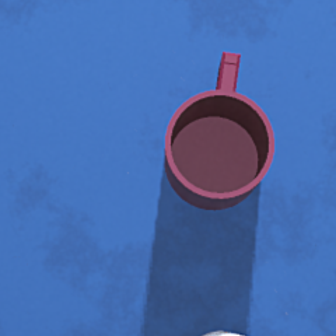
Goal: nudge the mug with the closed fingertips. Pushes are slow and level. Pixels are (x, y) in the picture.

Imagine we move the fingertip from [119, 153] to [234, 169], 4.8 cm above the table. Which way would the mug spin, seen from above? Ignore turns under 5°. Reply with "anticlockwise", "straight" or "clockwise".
anticlockwise
